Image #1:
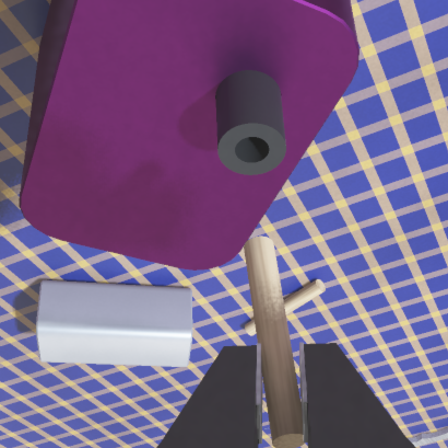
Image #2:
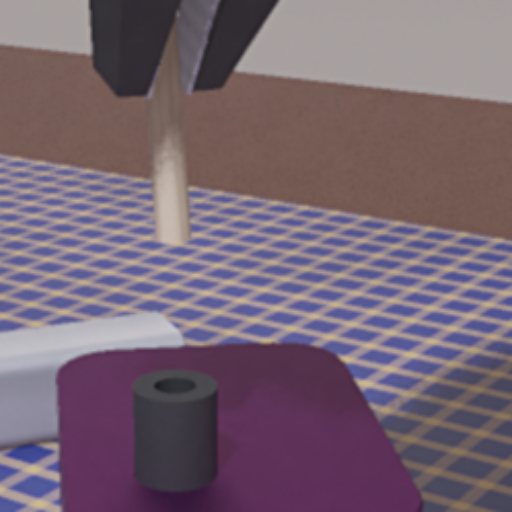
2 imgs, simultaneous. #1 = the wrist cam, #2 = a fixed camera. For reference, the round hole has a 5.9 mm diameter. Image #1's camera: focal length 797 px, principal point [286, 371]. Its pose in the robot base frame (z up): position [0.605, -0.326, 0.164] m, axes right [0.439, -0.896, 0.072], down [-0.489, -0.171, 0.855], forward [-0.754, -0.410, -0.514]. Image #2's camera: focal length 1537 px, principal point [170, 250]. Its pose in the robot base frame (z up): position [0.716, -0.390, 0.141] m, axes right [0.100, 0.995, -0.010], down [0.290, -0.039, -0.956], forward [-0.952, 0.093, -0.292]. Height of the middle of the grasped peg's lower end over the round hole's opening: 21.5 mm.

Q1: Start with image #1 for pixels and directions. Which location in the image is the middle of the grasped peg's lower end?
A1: [258, 246]
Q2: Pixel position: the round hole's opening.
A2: [252, 150]
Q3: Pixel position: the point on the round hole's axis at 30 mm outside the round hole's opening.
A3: [261, 290]
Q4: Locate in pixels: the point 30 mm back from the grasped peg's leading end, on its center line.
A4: [285, 412]
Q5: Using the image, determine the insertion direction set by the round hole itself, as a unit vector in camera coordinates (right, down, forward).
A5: [-0.07, -0.86, 0.51]
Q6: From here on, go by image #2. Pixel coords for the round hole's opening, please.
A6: [174, 385]
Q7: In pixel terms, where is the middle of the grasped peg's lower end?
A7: [173, 237]
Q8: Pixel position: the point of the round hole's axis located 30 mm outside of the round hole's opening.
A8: [172, 176]
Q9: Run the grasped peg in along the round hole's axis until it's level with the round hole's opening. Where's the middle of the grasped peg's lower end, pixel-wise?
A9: [175, 386]
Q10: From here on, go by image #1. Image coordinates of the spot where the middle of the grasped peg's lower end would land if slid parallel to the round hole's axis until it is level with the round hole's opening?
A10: [252, 149]
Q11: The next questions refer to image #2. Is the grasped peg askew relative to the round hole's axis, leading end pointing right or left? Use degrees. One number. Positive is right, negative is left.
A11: +3
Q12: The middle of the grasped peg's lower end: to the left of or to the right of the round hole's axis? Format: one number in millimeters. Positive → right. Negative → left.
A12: +0.1
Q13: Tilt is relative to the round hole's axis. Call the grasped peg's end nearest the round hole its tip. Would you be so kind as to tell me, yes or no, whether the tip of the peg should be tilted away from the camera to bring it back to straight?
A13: No
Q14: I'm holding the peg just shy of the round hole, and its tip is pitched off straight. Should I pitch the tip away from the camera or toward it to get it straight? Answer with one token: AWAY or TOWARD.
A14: TOWARD
